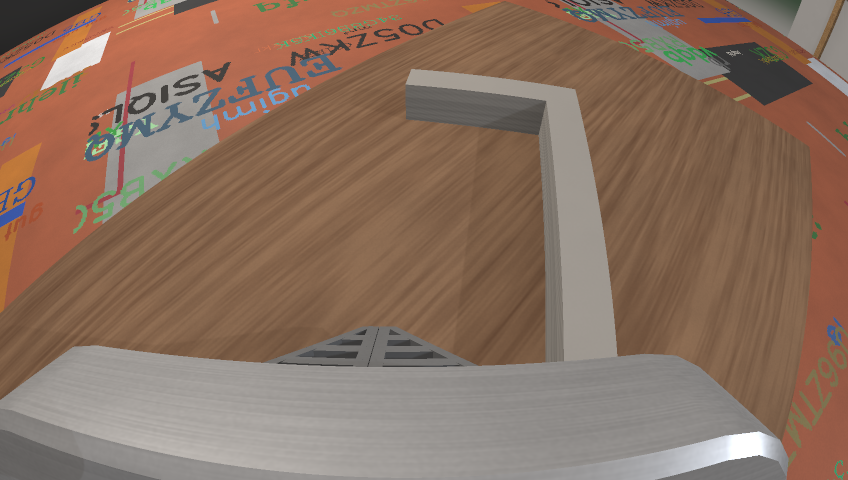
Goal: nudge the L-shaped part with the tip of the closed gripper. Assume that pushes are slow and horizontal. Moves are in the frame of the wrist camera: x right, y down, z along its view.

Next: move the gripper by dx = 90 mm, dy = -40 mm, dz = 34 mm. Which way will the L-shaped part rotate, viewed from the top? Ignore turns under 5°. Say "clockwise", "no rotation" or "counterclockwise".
counterclockwise

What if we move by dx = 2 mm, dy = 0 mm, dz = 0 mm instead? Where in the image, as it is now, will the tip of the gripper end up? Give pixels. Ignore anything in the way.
(388, 353)

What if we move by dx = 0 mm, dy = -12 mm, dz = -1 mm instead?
(379, 313)

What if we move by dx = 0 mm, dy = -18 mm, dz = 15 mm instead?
(384, 286)

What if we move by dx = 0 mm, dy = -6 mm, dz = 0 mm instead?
(380, 333)
